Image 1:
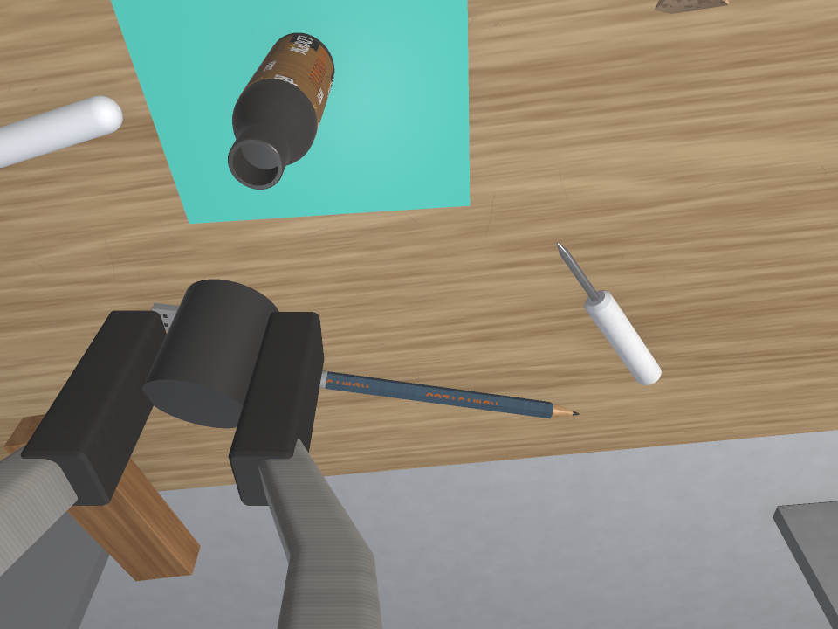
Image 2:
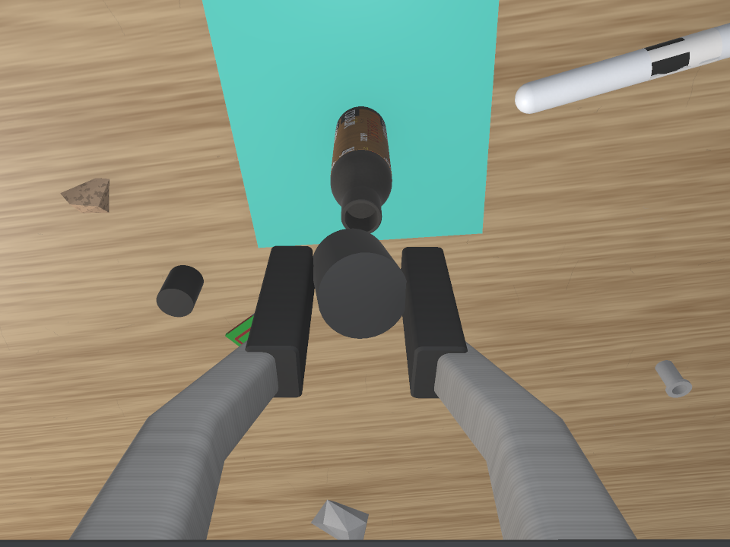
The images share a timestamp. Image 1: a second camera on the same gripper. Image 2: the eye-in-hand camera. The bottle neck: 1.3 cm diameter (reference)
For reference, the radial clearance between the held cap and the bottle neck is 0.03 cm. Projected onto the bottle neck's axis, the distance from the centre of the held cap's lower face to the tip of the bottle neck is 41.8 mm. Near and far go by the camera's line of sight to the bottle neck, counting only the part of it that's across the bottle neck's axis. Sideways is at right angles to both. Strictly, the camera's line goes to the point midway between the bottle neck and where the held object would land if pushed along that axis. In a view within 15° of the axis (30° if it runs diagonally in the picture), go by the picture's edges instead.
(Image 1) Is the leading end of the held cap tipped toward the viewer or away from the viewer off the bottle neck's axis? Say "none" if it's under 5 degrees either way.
toward
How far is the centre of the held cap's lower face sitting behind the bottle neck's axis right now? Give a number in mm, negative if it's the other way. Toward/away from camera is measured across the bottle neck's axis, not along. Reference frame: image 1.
+7.8
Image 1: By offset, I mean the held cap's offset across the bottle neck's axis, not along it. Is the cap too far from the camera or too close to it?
Too far from the camera, by 7.8 mm.
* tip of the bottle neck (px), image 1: (255, 165)
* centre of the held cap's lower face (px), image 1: (234, 307)
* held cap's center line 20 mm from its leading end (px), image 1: (198, 401)
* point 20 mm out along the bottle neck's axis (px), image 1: (236, 205)
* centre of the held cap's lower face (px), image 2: (350, 265)
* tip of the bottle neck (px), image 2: (361, 218)
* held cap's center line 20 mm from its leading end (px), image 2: (363, 295)
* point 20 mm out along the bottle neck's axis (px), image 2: (361, 252)
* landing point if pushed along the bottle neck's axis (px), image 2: (352, 188)
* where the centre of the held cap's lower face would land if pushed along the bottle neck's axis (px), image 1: (273, 204)
